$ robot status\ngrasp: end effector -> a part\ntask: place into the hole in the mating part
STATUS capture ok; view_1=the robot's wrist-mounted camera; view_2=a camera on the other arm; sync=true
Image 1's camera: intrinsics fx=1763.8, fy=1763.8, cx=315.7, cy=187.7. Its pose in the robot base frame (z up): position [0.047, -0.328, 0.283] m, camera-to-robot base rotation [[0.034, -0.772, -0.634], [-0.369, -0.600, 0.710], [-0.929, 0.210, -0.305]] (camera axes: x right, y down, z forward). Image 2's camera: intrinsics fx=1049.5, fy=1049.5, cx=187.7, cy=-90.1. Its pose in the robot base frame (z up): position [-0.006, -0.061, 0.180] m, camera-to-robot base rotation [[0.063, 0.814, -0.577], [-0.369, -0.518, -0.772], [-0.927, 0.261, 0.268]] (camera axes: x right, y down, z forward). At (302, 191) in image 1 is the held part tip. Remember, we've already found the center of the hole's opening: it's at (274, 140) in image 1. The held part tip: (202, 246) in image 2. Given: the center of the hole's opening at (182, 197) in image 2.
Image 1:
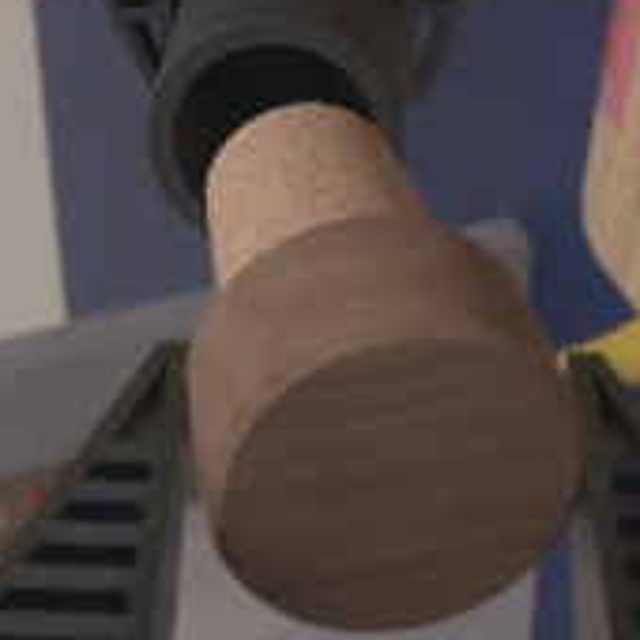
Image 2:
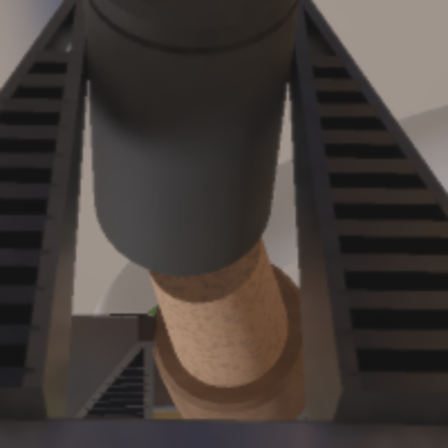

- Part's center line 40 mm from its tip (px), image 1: (389, 452)
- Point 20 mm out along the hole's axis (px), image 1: (261, 229)
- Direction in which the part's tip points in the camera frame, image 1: [-0.16, -0.47, 0.87]
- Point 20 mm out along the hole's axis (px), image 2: (179, 272)
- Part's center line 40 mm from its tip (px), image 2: (238, 354)
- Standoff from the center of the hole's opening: 12.4 mm
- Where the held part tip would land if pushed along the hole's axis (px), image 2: (206, 198)
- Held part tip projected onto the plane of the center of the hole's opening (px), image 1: (308, 138)

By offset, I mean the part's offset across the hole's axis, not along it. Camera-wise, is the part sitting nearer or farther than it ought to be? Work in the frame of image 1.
nearer

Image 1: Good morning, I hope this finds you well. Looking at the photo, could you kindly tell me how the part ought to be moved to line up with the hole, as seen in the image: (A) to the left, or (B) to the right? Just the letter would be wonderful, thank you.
A

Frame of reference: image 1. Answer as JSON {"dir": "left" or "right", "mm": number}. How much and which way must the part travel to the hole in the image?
{"dir": "left", "mm": 3.3}

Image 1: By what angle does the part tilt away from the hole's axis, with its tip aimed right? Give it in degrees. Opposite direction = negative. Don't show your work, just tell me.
-12.0

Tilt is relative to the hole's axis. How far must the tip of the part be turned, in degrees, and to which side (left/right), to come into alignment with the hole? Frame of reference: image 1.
12.0 degrees, right

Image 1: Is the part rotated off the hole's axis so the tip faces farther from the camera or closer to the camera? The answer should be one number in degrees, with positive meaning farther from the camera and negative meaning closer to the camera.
-2.5
